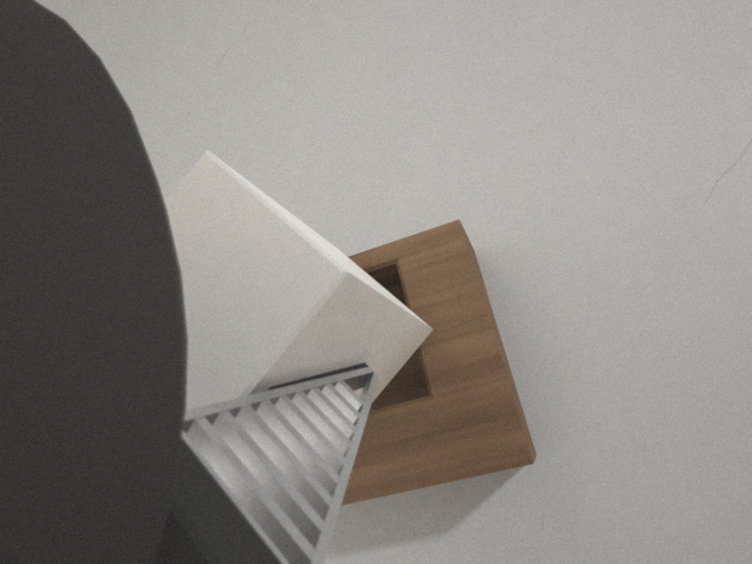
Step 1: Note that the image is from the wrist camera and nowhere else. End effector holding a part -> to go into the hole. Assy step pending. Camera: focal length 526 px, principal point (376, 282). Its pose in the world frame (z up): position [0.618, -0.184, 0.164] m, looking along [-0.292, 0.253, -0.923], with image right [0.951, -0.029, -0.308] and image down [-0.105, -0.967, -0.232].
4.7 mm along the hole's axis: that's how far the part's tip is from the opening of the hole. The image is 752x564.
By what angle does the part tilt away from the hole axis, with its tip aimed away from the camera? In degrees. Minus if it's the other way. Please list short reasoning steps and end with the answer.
If it were straight, the part would be seen about 23° from end-on
It's seen about 23° from end-on
Its tail end leans 23 - 23 = 0°
Final answer: 0
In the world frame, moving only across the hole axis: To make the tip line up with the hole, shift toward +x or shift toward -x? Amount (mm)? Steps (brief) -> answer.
Move toward the bottom of the picture ≈ 0.9 mm, along [-0.37, -0.93, 0.00]
Move further from the camera ≈ -0.5 mm, along [-0.93, 0.37, 0.00]
x: 0.9 × -0.37 + -0.5 × -0.93 = 0.1 mm
Final answer: +x, 0.1 mm
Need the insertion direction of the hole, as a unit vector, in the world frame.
[0.00, 0.00, -1.00]
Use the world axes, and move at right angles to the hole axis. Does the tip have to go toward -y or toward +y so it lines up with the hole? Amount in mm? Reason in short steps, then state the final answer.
Move toward the bottom of the picture ≈ 0.9 mm, along [-0.37, -0.93, 0.00]
Move further from the camera ≈ -0.5 mm, along [-0.93, 0.37, 0.00]
y: 0.9 × -0.93 + -0.5 × 0.37 = -1.0 mm
Final answer: -y, 1.0 mm
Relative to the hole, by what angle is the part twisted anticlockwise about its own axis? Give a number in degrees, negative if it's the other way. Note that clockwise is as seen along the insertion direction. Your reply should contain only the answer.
34
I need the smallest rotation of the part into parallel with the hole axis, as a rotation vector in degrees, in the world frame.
[0, 0, 0]
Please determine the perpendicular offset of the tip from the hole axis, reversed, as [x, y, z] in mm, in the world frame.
[0.2, -1.0, 0.0]
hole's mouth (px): (347, 344)
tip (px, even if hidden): (340, 338)
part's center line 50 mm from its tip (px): (238, 304)
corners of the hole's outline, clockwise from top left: (277, 301), (395, 262), (428, 395), (299, 429)
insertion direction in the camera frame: [0.31, 0.23, 0.92]
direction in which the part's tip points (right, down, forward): [0.31, 0.22, 0.93]
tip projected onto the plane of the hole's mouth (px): (347, 341)
